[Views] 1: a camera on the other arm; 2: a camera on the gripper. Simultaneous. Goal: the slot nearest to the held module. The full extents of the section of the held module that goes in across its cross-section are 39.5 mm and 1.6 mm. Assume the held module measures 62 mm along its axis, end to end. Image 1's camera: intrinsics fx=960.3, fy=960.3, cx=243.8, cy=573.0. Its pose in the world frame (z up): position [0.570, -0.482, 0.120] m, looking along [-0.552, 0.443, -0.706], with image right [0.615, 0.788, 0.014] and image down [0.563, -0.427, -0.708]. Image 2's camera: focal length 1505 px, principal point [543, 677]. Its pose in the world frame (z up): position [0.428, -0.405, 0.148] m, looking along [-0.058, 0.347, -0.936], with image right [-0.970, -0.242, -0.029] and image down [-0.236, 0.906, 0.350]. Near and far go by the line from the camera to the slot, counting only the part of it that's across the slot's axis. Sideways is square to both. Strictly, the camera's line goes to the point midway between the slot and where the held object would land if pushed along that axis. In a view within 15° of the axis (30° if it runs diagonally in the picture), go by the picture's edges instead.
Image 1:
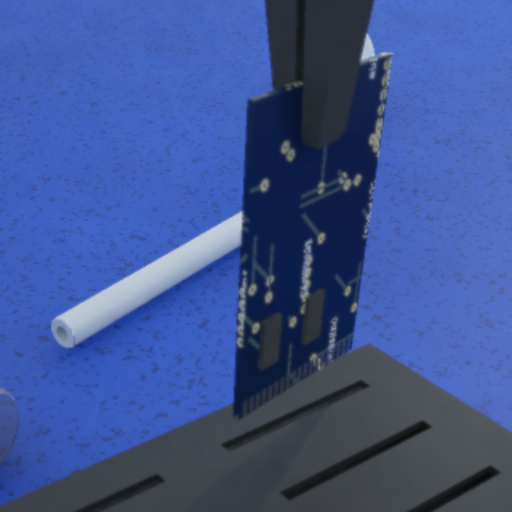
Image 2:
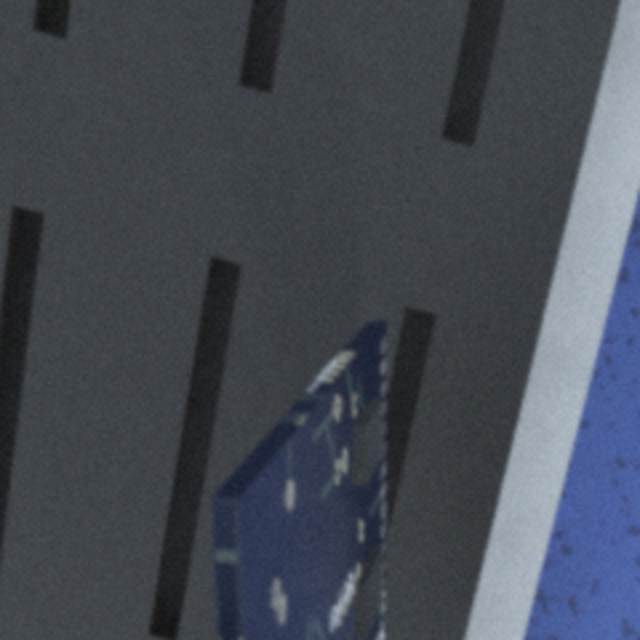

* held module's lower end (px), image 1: [295, 382]
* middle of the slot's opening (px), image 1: [298, 414]
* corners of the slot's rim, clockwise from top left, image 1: [220, 444], [361, 379], [370, 385], [229, 451]
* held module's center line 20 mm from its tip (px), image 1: [303, 297]
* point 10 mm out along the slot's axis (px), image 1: [300, 375]
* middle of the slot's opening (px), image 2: [379, 504]
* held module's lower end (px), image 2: [378, 519]
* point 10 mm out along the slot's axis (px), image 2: [366, 529]
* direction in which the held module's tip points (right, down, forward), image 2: [0.04, -0.39, 0.92]
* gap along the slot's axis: 8.2 mm
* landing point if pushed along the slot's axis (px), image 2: [388, 500]
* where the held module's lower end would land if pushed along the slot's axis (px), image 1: [293, 413]
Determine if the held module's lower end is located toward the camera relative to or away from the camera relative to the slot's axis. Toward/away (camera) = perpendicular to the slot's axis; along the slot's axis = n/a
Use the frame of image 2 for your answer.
toward
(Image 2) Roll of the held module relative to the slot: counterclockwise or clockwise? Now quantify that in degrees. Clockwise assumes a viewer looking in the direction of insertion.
11.4° counterclockwise
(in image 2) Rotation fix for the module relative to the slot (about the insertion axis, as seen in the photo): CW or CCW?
CW
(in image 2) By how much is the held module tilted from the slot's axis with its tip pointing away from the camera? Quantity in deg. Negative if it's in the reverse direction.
-2.3
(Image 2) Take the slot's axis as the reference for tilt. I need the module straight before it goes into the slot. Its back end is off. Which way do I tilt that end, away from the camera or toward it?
Toward the camera.
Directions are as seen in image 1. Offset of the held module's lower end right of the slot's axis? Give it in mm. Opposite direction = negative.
-1.1
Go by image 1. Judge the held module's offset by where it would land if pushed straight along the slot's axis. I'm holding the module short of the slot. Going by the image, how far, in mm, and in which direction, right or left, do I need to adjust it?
1.1 mm, right
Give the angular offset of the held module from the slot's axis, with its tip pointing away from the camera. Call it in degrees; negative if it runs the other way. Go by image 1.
-1.4
